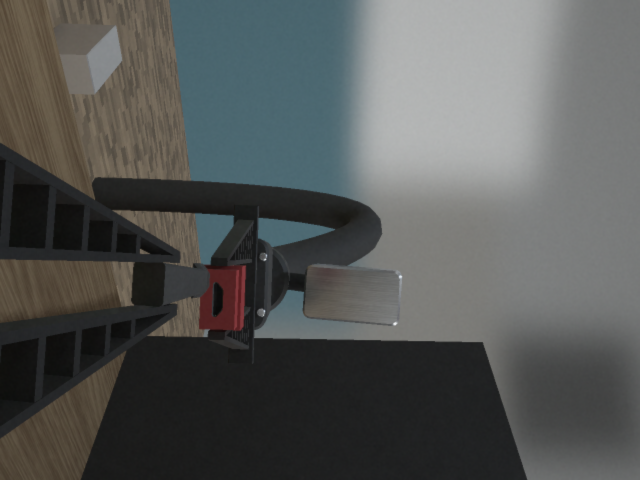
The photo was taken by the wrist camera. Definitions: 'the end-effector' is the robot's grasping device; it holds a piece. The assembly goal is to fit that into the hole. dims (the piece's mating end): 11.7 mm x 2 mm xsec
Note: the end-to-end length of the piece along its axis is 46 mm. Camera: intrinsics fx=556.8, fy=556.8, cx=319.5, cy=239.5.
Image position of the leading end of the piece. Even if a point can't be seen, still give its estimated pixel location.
(207, 280)

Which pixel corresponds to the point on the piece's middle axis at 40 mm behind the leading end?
(157, 283)

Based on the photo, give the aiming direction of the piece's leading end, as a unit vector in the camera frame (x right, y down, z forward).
[0.16, 0.05, 0.99]

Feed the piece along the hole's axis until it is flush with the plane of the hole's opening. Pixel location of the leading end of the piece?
(217, 277)

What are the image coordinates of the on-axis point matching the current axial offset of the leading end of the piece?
(207, 305)

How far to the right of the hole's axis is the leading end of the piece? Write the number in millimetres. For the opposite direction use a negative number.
0

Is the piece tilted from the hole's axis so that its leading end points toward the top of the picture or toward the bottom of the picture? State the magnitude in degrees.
Down, 1°

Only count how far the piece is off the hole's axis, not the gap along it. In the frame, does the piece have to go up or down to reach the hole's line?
It has to go down in the frame.

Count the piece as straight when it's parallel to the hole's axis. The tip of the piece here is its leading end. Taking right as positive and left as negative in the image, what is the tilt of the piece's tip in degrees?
12°

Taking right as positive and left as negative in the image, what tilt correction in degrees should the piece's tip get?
-12°
